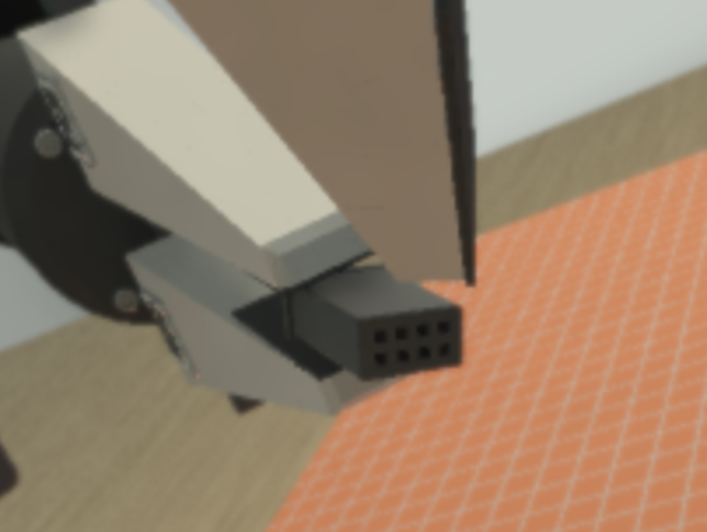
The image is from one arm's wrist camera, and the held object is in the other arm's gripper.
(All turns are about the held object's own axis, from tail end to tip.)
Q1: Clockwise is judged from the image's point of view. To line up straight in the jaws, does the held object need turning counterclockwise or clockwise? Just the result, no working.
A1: Counterclockwise
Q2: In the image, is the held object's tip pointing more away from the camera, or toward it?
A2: Toward
